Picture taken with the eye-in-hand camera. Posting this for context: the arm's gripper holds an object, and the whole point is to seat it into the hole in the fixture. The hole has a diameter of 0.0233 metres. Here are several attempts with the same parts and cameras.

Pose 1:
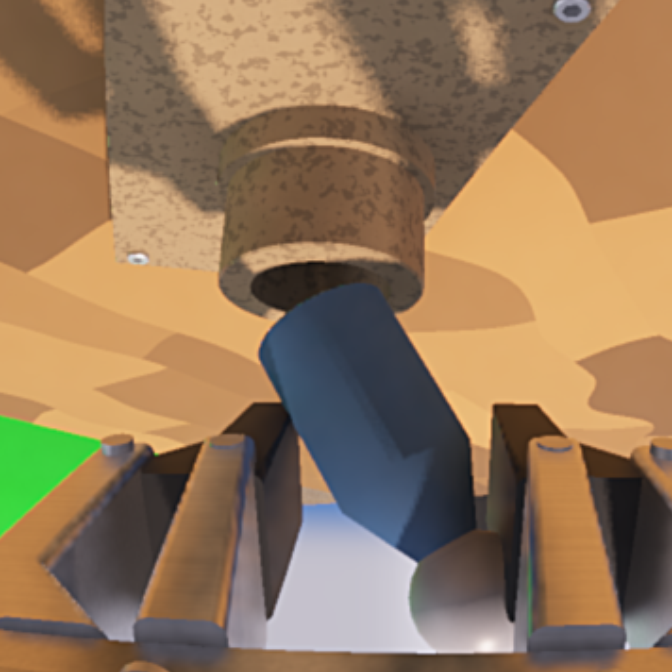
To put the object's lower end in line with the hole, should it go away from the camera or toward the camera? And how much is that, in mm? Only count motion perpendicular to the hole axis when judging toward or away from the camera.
0.0 mm
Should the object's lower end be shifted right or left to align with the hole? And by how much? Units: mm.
0.0 mm
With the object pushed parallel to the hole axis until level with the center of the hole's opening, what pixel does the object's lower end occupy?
[320, 291]

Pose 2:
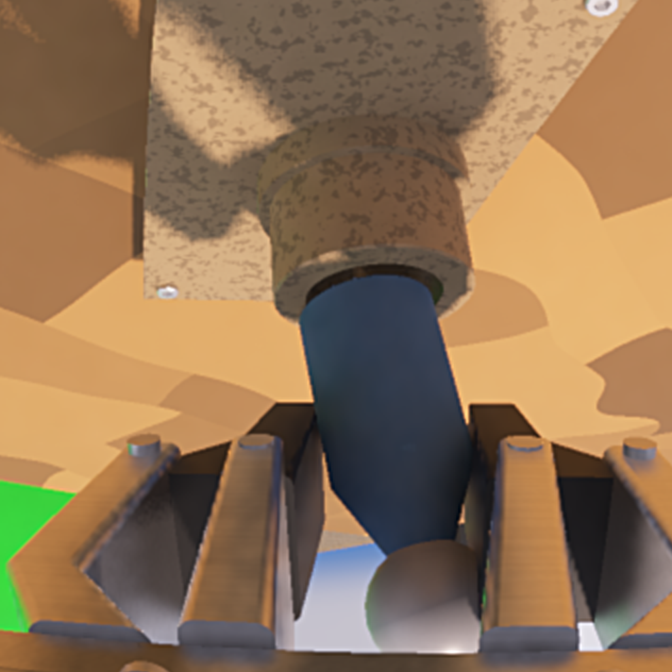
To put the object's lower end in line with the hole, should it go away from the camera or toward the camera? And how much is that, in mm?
0.0 mm
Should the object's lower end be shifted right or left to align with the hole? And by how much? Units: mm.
1.8 mm right
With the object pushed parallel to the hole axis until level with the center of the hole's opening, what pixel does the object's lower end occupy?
[363, 298]

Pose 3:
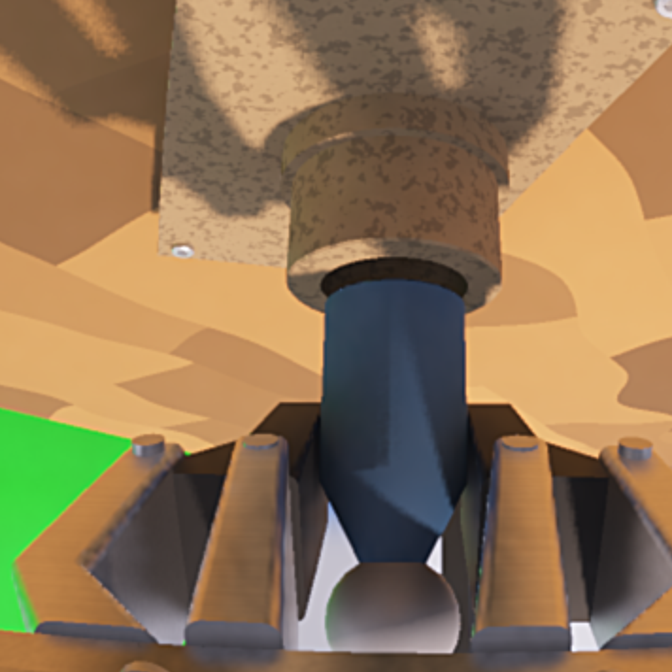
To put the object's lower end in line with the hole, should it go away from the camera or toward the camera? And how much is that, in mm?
3.6 mm toward
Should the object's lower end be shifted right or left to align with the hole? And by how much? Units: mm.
0.1 mm left
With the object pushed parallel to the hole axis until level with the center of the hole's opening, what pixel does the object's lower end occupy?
[394, 296]

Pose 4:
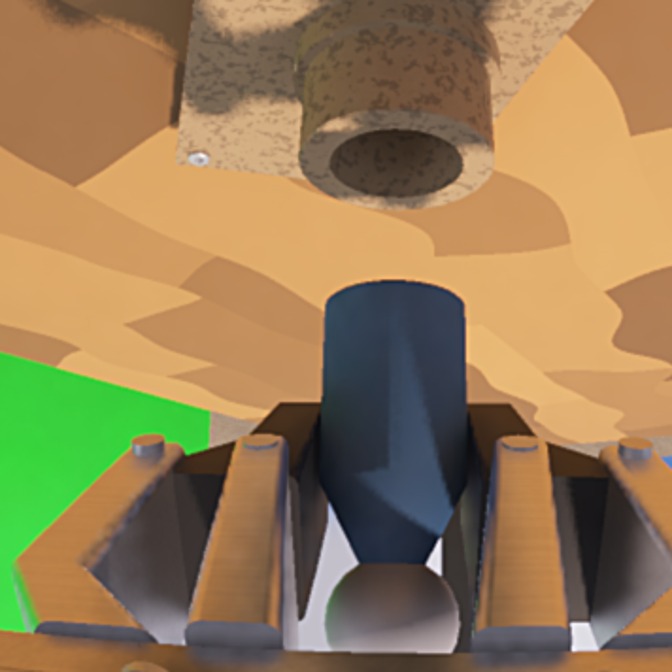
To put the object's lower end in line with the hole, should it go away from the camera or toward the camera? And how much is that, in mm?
0.0 mm
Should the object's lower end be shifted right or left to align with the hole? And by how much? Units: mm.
0.0 mm
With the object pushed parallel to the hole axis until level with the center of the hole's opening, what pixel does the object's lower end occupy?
[396, 165]

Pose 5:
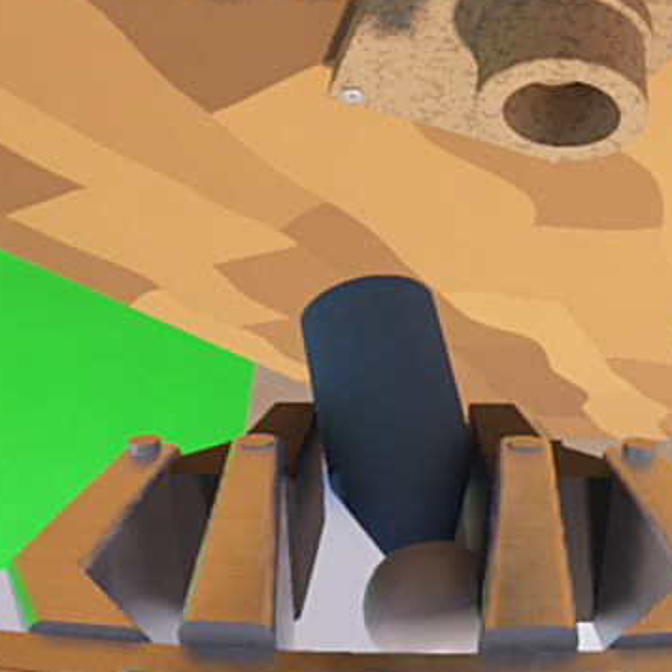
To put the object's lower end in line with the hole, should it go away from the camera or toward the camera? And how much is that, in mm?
4.6 mm away
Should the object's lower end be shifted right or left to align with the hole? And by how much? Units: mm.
31.9 mm right
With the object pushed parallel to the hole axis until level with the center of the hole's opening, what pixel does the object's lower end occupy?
[396, 87]
